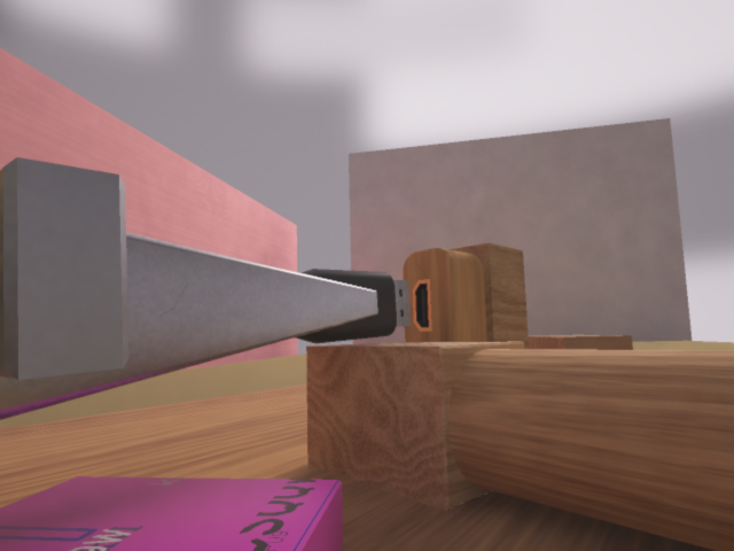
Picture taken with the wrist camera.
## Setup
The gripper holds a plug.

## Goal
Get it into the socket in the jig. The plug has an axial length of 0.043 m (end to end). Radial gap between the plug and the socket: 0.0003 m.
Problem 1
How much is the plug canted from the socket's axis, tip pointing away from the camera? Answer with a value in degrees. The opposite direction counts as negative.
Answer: +2
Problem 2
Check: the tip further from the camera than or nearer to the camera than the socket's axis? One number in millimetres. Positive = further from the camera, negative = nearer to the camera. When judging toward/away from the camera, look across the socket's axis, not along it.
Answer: -2.3
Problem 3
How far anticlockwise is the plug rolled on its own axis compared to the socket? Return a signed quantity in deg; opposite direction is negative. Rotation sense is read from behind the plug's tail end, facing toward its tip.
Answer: 0
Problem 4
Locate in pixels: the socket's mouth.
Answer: [421, 305]
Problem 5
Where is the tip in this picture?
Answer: [404, 303]
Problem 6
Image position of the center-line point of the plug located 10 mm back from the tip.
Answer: [383, 303]
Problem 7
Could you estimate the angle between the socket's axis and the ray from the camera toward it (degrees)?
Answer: 38°
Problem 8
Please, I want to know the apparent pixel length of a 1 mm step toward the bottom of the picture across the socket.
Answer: 3.0
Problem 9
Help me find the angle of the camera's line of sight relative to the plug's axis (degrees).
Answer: 38°
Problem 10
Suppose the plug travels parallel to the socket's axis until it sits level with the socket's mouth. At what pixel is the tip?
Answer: [427, 304]
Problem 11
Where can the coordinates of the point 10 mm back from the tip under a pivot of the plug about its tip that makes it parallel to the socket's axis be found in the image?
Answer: [382, 302]
